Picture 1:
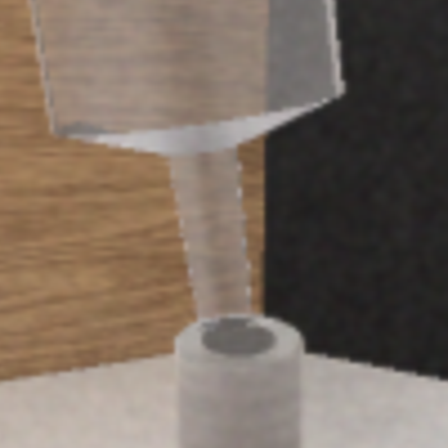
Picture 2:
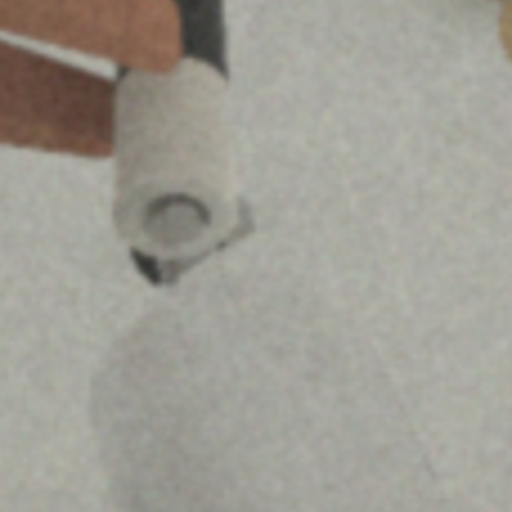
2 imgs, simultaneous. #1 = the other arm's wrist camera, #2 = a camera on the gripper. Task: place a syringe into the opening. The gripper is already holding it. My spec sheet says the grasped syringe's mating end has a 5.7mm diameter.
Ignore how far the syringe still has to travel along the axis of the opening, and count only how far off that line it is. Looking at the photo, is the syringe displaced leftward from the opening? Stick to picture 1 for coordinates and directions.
Yes
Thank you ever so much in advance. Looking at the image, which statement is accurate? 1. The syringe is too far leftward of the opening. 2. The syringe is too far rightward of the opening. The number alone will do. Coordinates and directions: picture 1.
1
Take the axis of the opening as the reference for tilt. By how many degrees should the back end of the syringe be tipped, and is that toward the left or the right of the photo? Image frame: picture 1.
7°, toward the right.
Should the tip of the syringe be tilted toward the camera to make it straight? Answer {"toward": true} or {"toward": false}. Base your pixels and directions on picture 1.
{"toward": false}
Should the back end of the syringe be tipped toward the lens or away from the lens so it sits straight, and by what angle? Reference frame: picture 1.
Toward the lens, 12°
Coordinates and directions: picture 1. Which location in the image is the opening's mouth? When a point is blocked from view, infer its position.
[239, 339]
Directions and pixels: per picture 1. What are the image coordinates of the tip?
[225, 323]
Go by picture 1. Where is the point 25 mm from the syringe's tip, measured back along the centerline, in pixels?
[183, 14]
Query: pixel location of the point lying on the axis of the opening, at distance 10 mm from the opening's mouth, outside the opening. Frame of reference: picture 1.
[239, 227]
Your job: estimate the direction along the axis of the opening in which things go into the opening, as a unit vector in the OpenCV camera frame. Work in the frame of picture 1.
[0.00, 0.86, 0.51]
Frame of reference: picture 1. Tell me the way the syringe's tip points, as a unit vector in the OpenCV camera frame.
[0.13, 0.94, 0.32]
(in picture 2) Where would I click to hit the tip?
[173, 223]
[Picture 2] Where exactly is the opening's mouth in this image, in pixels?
[175, 219]
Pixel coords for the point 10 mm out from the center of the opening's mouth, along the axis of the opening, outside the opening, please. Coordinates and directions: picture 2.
[177, 306]
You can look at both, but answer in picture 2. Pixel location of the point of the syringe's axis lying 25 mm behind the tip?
[258, 449]
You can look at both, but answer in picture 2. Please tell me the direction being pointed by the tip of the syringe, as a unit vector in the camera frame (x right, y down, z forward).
[-0.32, -0.57, 0.76]
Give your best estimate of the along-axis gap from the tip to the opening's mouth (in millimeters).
1.8 mm
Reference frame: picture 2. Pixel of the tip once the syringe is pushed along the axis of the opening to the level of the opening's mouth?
[173, 208]
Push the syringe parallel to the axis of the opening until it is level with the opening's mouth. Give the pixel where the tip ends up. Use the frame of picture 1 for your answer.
[225, 342]
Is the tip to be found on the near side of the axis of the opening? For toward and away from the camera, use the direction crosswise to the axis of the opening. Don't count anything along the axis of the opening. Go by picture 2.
yes
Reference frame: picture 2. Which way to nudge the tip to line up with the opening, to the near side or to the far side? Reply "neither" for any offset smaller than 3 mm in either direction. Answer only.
neither
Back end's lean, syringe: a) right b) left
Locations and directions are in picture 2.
a
